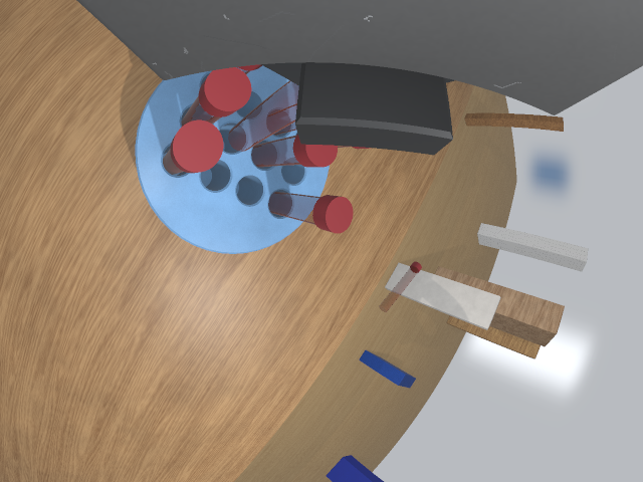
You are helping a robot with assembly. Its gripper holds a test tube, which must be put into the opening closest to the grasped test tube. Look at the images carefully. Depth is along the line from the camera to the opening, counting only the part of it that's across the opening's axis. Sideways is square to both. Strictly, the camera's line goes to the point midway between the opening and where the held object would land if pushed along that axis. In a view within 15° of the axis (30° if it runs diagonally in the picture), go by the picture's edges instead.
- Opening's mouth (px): [232, 137]
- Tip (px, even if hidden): [240, 138]
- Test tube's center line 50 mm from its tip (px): [280, 109]
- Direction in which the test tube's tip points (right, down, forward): [-0.65, -0.04, 0.76]
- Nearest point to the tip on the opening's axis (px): [239, 134]
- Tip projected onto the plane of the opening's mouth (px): [233, 141]
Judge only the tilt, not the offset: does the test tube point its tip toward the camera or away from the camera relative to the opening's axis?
Toward
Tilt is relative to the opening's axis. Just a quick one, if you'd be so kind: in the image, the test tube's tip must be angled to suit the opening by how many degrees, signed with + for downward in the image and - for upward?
-8°
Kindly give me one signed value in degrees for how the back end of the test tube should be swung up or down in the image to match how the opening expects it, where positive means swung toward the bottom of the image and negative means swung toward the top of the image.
+8°
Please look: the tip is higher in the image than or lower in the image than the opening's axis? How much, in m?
Lower, 0.003 m
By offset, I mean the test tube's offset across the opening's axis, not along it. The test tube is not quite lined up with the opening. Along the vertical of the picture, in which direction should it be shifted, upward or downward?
Upward
